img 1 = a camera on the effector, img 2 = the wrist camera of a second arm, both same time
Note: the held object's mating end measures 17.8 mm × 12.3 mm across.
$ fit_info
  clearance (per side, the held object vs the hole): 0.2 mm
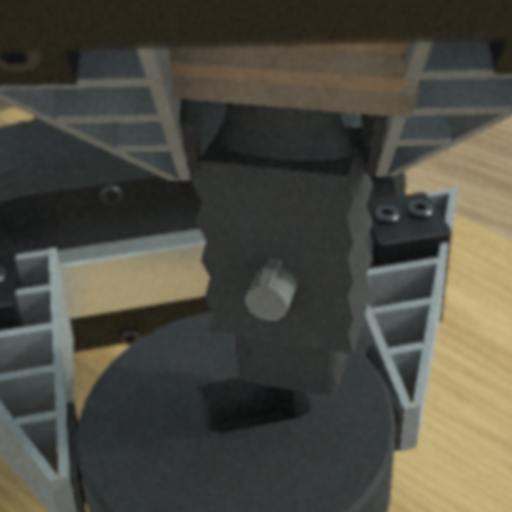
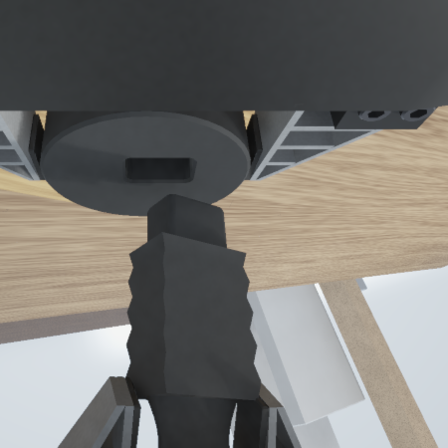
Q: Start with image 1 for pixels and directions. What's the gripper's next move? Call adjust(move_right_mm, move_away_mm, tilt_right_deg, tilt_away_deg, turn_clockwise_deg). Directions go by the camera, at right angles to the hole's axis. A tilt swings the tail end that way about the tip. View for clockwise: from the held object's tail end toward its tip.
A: adjust(-7.6, 2.0, 2, -1, -29)
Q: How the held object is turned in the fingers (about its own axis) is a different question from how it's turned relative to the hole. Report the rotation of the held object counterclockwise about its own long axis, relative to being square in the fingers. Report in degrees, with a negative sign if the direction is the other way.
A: -17
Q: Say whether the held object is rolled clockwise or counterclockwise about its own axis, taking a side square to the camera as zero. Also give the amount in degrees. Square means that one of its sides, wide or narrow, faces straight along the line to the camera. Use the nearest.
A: clockwise, 16°
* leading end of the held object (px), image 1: (294, 365)
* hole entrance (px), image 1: (253, 396)
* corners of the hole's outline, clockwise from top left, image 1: (199, 381), (292, 364), (309, 413), (210, 432)
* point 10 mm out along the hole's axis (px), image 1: (251, 356)
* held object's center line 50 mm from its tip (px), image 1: (282, 111)
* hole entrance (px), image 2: (159, 171)
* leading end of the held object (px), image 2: (185, 209)
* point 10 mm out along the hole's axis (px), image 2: (159, 204)
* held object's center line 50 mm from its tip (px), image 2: (194, 430)
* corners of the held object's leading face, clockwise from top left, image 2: (147, 210), (170, 192), (224, 208), (198, 224)
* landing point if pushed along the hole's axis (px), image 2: (183, 177)
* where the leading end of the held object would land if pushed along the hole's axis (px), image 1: (294, 404)
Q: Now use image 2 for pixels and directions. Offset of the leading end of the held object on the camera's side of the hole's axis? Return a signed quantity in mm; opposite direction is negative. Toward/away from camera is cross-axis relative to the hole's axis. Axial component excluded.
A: -4.1
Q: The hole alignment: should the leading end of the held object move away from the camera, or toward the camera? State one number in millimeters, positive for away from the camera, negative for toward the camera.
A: -4.1
